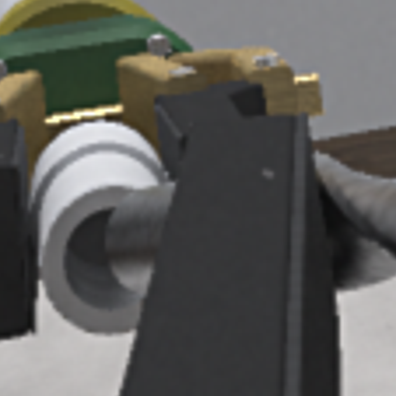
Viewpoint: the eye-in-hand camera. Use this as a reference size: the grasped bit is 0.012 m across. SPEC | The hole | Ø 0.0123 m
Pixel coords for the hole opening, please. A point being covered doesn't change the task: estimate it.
(112, 258)
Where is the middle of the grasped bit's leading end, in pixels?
(149, 240)
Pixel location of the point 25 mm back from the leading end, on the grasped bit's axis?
(237, 231)
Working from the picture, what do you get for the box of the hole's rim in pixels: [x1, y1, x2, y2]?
[63, 207, 161, 311]
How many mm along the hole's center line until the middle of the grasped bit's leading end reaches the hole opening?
Unclear from nearly end-on: probably 5 to 24 mm. A look from the side would settle it.
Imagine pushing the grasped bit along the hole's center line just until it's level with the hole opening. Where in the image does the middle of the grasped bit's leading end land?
(143, 224)
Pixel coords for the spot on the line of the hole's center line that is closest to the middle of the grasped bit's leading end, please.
(116, 277)
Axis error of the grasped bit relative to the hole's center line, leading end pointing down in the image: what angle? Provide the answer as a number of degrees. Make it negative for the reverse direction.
13
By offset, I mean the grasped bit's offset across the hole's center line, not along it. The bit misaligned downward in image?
No
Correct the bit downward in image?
Yes
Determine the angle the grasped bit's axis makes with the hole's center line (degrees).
22
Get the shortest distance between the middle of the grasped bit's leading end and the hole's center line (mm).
5.5
